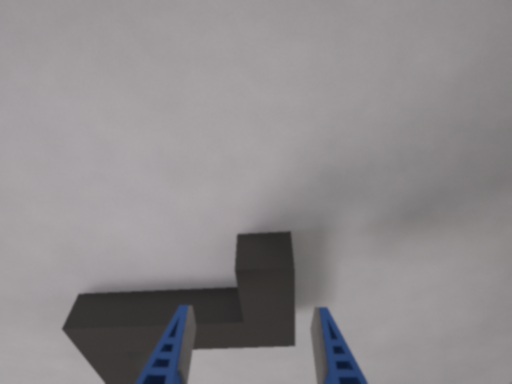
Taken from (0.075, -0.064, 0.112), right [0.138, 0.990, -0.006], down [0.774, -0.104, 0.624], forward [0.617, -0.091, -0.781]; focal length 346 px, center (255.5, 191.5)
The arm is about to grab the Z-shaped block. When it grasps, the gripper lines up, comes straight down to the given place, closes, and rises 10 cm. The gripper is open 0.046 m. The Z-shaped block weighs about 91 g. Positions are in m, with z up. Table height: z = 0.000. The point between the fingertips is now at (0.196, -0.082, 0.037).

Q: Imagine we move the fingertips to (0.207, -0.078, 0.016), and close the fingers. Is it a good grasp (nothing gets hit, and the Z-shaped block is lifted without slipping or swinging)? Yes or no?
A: Yes

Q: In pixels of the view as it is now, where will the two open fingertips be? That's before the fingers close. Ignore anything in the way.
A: (215, 286) and (315, 287)

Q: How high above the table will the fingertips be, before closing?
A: 0.016 m
